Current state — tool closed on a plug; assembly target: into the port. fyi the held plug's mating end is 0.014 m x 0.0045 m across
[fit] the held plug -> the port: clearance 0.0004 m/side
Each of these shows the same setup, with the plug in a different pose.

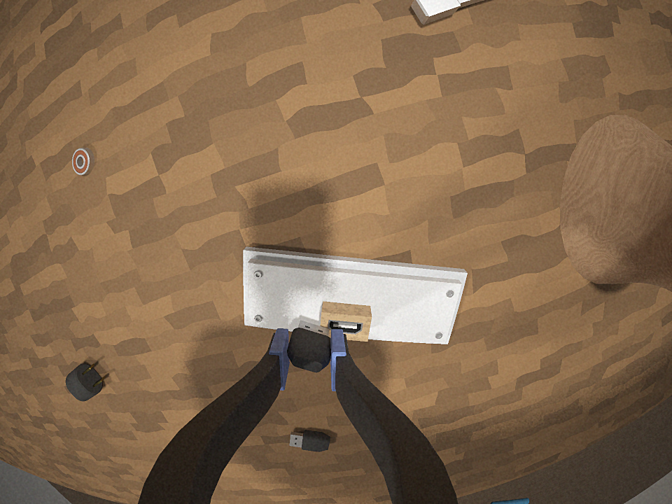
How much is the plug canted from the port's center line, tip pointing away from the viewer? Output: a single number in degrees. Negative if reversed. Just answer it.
0
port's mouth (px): (345, 327)

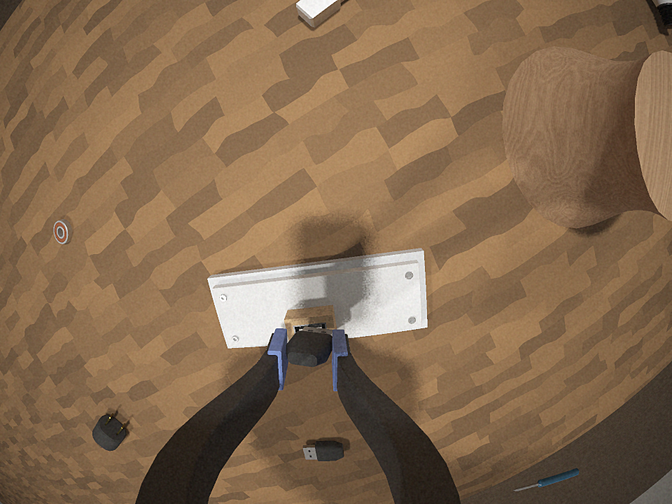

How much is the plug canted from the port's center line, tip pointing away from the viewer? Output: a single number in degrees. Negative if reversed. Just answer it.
4

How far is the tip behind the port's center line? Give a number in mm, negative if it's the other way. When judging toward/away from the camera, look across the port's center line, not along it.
-1.8
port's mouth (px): (310, 330)

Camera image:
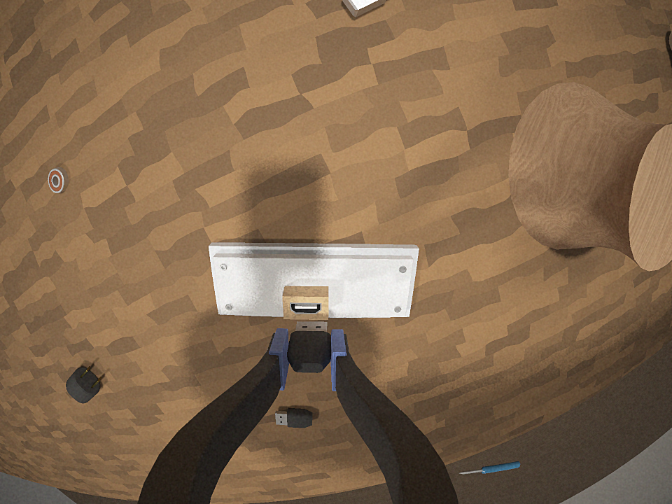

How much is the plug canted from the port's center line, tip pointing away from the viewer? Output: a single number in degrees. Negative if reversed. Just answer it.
-4

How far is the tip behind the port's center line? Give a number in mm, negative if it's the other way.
-1.9
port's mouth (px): (305, 308)

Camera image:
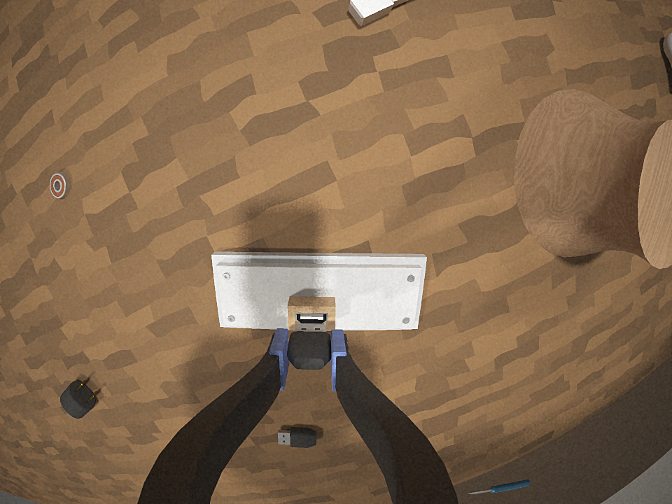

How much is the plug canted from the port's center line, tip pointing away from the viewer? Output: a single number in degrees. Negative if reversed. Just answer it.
0

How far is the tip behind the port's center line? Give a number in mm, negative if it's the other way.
0.0
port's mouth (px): (311, 318)

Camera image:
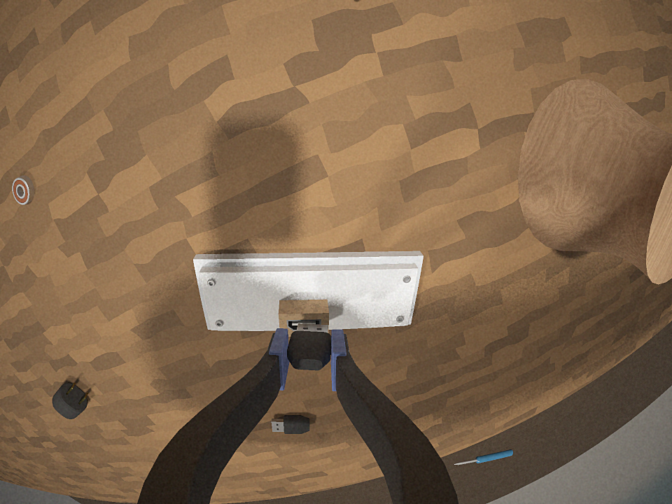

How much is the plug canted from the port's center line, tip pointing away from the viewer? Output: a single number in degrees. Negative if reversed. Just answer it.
8

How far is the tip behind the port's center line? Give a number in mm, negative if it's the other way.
0.0
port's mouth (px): (304, 325)

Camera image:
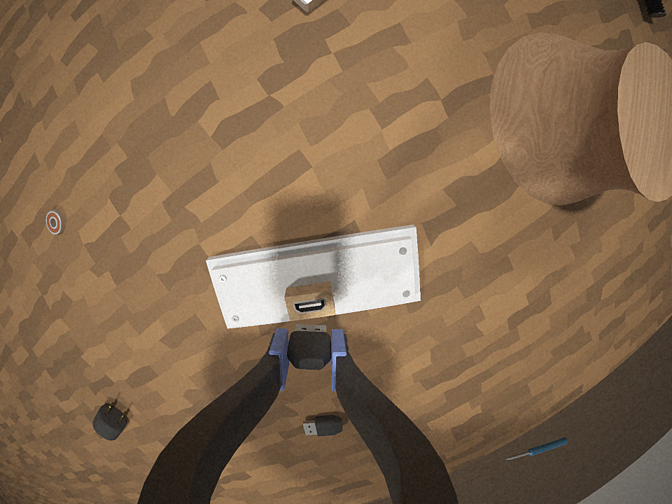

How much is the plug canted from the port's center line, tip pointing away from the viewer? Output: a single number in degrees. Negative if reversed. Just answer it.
2

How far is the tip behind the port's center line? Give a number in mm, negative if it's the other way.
4.4
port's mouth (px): (310, 306)

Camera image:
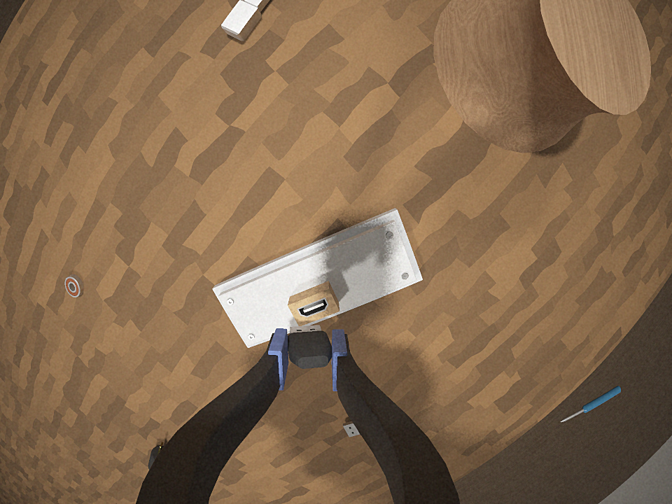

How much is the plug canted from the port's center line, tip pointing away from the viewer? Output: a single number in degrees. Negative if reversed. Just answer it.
3

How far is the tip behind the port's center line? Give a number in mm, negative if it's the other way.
2.1
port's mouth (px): (313, 308)

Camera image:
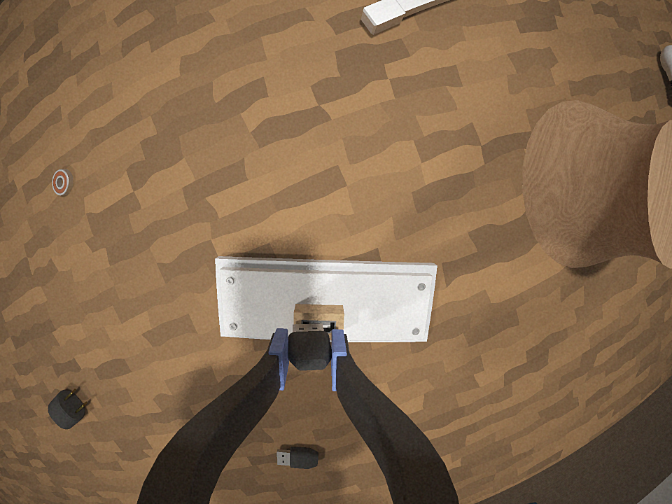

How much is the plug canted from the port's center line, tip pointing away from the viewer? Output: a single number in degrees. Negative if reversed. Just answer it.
-7
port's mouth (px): (318, 326)
